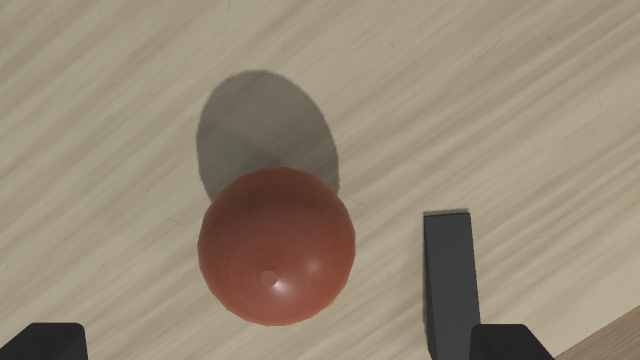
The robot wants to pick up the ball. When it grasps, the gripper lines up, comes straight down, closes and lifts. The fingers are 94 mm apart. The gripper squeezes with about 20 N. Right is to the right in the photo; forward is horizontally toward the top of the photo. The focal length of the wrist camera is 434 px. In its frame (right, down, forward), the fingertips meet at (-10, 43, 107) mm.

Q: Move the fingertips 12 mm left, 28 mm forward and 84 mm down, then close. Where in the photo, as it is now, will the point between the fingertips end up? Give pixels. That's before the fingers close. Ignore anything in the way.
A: (267, 172)

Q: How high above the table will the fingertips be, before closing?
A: 51 mm

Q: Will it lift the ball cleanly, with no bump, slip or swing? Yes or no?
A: No
